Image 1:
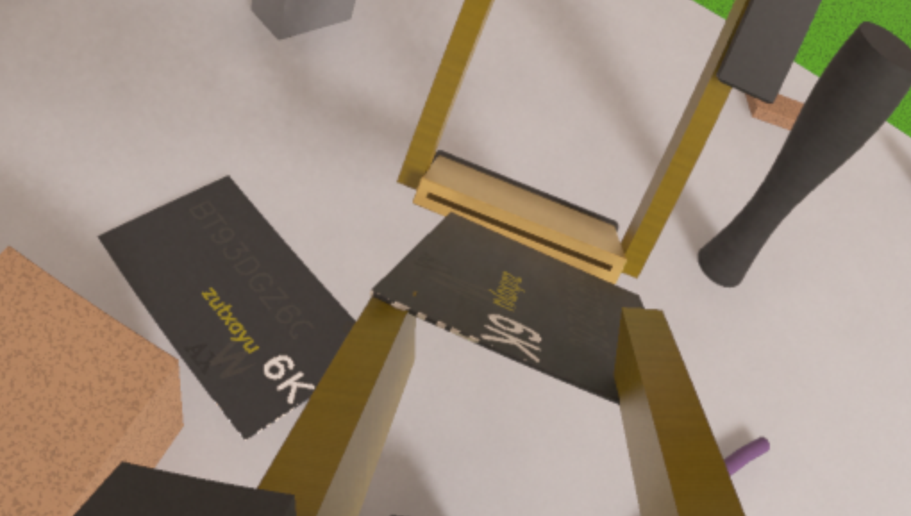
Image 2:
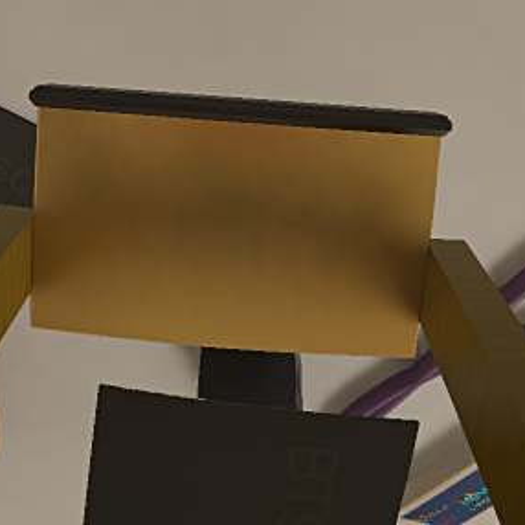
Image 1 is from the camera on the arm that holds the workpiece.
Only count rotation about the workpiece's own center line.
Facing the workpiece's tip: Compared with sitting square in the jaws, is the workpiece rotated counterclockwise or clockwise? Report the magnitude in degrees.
counterclockwise, 20°
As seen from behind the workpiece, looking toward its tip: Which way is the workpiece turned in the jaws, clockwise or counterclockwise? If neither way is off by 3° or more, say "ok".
clockwise
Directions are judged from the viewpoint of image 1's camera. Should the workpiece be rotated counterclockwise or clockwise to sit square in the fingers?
counterclockwise
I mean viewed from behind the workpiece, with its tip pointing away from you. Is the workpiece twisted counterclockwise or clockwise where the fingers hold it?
clockwise
